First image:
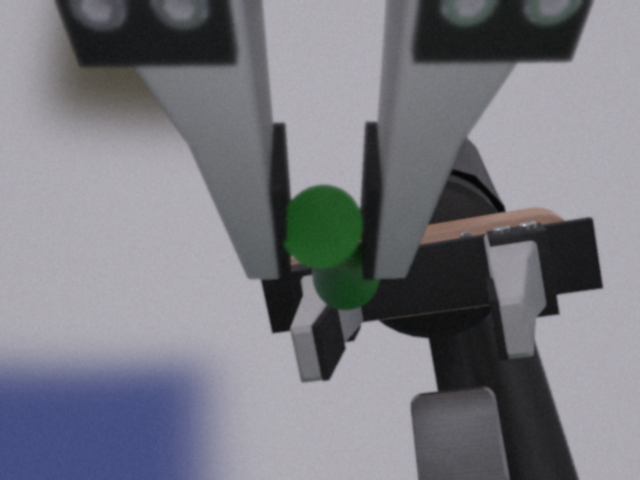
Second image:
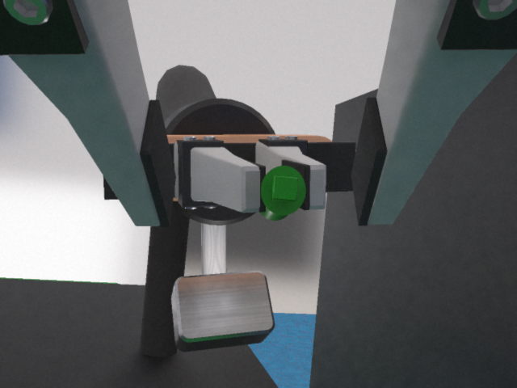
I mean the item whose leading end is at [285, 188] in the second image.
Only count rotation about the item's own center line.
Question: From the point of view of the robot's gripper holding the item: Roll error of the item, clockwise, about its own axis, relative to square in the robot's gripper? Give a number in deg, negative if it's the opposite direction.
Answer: -8.6

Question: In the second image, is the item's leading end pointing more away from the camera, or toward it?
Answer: toward

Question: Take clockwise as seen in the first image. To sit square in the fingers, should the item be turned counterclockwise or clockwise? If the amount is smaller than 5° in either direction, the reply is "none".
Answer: clockwise
